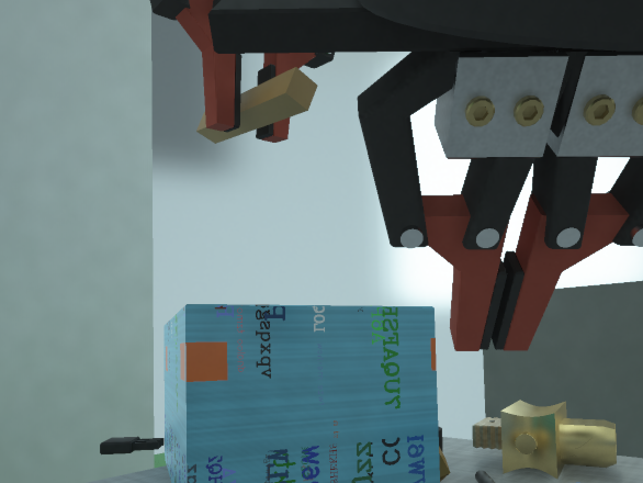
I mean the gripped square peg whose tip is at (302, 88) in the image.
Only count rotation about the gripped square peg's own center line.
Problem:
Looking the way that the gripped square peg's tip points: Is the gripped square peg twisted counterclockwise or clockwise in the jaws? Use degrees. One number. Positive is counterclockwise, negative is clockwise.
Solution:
+22

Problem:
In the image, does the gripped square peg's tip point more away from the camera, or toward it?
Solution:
Toward

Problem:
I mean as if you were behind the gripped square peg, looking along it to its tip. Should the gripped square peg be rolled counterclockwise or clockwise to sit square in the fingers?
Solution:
Clockwise
